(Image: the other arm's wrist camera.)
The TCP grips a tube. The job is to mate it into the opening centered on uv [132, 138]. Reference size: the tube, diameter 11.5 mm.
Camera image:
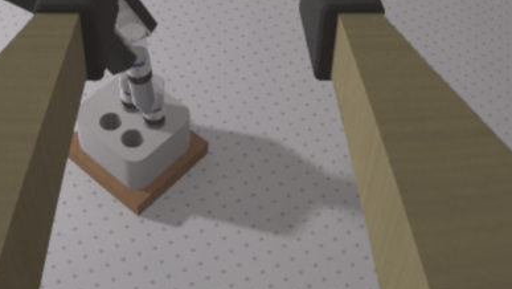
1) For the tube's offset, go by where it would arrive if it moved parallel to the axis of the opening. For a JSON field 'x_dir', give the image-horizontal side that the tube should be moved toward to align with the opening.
left

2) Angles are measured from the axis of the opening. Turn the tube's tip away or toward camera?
away

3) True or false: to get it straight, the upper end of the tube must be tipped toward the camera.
True

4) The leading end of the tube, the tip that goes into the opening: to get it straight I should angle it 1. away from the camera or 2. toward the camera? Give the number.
1

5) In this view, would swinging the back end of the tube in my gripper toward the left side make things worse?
Yes

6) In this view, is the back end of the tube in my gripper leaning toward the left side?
Yes
